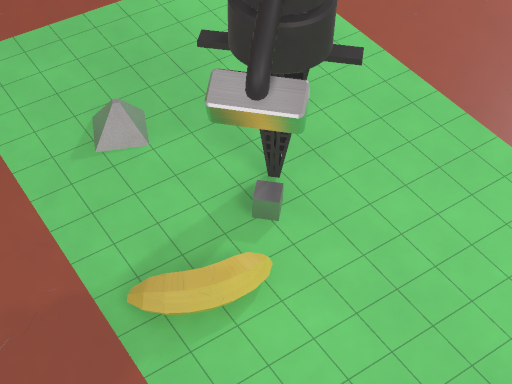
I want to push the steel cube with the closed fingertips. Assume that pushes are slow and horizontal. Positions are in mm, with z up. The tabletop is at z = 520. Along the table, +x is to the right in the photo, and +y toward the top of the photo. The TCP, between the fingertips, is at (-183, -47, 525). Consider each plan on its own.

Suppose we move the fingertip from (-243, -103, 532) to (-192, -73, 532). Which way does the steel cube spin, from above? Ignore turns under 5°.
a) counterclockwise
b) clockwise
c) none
b

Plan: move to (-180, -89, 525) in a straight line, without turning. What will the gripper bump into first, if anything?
The steel cube

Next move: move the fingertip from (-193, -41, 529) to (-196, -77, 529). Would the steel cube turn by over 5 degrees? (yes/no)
yes

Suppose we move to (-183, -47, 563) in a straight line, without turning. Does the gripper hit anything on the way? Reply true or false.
false

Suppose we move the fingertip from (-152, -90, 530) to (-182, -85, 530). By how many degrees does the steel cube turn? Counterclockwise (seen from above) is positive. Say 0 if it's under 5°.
0

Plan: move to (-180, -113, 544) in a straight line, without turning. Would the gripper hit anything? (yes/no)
yes

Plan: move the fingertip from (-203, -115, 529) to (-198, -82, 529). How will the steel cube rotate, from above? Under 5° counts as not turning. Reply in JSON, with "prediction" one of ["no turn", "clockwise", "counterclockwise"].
{"prediction": "clockwise"}

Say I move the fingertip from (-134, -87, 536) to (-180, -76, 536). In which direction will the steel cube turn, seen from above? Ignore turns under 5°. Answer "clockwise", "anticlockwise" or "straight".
anticlockwise

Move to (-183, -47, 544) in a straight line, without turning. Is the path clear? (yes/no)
yes

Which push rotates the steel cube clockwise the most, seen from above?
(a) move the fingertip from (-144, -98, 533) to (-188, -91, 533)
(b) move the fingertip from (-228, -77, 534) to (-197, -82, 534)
(a)
